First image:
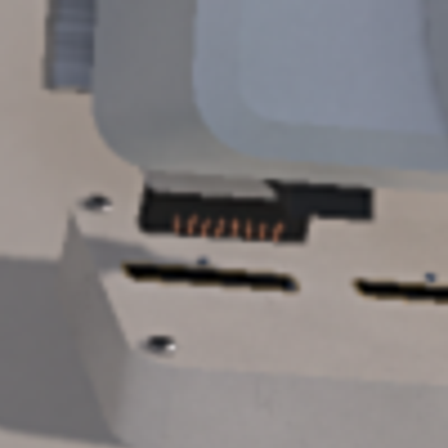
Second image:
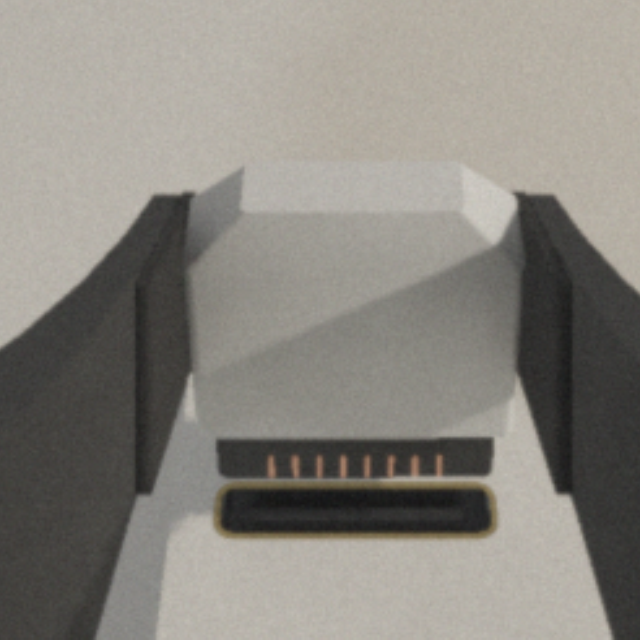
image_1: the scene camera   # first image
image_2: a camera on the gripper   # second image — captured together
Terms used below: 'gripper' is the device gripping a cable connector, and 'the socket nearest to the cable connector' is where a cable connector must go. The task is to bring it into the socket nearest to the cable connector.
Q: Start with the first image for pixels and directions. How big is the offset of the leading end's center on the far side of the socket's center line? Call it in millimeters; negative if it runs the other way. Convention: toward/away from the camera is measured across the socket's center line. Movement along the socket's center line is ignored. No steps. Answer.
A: -0.1
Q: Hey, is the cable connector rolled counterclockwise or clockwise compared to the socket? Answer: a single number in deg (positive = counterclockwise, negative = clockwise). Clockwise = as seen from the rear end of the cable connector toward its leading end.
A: 0
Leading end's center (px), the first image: [220, 233]
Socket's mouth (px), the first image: [211, 277]
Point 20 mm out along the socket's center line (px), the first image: [233, 178]
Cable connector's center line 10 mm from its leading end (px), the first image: [231, 183]
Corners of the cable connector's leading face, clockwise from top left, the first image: [134, 220], [299, 232], [307, 246], [140, 234]
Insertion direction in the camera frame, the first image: [-0.13, 0.92, 0.38]
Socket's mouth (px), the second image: [355, 509]
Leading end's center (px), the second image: [355, 459]
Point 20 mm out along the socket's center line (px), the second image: [355, 391]
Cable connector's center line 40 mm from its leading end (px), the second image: [352, 191]
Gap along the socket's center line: 9.1 mm
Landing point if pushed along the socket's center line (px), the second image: [355, 511]
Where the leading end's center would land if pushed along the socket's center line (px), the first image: [211, 277]
